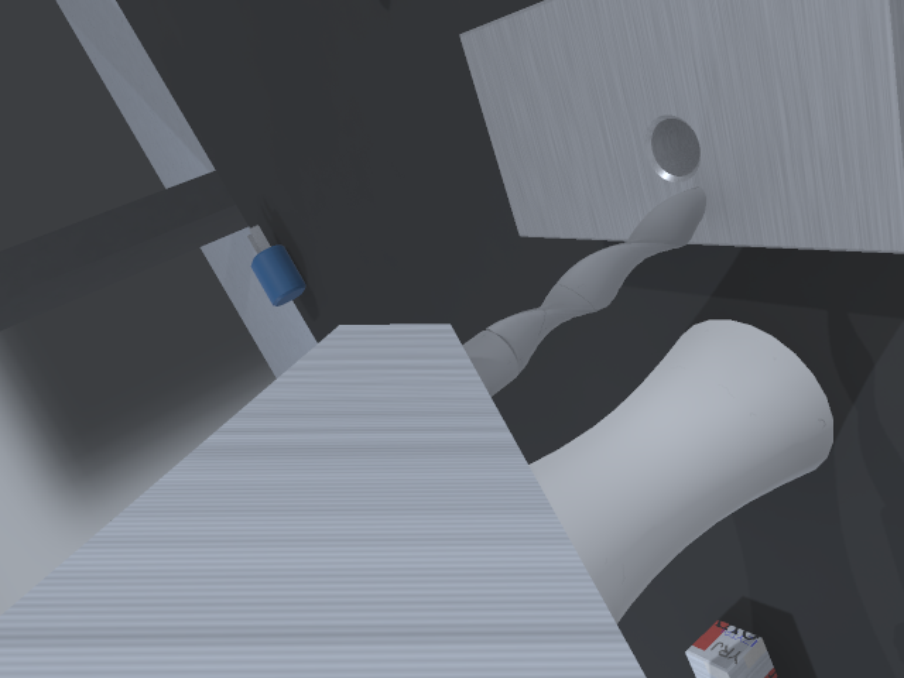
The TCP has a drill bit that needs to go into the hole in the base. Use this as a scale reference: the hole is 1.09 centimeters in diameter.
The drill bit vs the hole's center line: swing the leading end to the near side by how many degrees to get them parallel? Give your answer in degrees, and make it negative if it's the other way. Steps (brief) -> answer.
Leading end at (695, 207)
50 mm back along its center line: (496, 355)
If it were straight, that would be at (479, 331)
The difference has a component of 2.3 px to the near side
At about 3.1 px/mm, that's 2.3 / 3.1 = 0.7 mm
Its rear end leans asin(0.7 / 50) = 1° that way, so its leading end points to the far side
Answer: +1
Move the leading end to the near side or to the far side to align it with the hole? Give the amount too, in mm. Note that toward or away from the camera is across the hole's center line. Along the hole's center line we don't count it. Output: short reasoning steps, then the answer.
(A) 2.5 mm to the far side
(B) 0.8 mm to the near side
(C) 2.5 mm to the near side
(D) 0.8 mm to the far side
Leading end at (695, 207), hole at (671, 149)
Gap along the axis ≈ 4.0 mm
Pushed straight in, it lands at (709, 199)
Its miss has a component of 11.0 px to the near side
Scale that way ≈ 4.34 px/mm
Offset = 11.0 / 4.34 = 2.5 mm
Answer: A
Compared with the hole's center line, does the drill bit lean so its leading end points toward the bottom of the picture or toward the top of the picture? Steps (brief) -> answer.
Leading end at (695, 207)
50 mm back along its center line: (496, 355)
If it were straight, that would be at (479, 331)
The difference has a component of 29.1 px toward the bottom of the picture
At about 6.7 px/mm, that's 29.1 / 6.7 = 4.3 mm
Its rear end leans asin(4.3 / 50) = 5° that way, so its leading end points toward the top of the picture
Answer: Up
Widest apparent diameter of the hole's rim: 60 px
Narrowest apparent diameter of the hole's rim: 46 px
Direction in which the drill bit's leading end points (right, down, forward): [0.74, -0.52, 0.43]
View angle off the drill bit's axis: 43°
